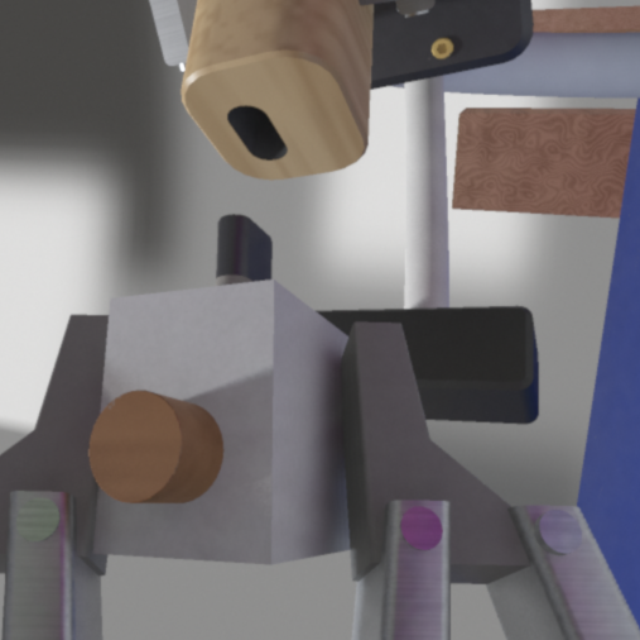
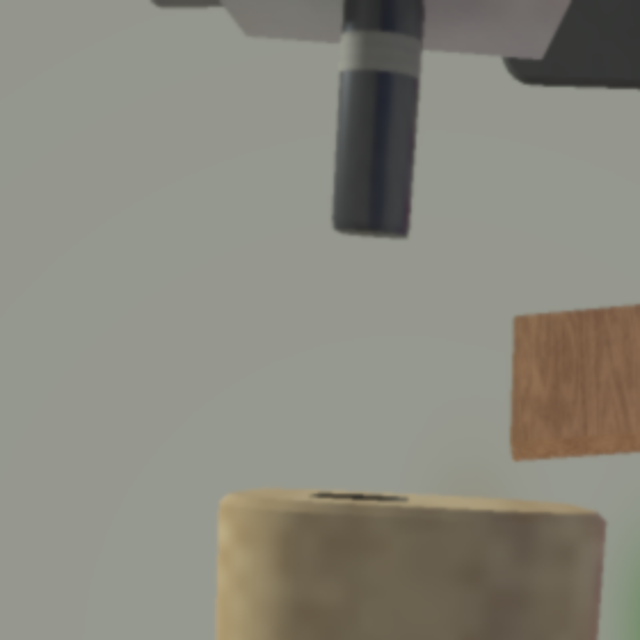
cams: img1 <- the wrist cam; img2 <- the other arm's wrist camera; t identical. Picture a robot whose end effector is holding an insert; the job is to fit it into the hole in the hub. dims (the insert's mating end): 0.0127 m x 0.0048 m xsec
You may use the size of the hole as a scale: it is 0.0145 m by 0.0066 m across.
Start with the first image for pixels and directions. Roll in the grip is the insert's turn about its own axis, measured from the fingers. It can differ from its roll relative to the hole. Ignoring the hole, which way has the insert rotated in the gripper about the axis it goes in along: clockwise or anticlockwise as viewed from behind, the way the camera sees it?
anticlockwise
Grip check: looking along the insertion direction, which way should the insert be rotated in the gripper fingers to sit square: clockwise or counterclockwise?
Clockwise
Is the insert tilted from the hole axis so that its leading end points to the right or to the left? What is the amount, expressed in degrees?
Left, 5.0°
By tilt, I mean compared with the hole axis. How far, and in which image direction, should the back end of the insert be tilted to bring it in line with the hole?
5.0° to the left
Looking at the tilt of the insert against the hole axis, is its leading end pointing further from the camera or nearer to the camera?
Nearer
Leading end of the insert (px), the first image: x=246, y=229
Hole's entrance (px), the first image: x=258, y=134
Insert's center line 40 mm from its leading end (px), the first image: x=239, y=516
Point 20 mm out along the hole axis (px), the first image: x=244, y=245
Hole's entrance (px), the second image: x=360, y=497
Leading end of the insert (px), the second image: x=371, y=234
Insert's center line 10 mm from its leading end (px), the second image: x=382, y=70
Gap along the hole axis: 17 mm
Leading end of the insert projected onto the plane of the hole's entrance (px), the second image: x=360, y=496
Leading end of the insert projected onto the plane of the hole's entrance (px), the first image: x=257, y=133
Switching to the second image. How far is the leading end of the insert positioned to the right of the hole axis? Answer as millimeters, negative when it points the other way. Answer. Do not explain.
0
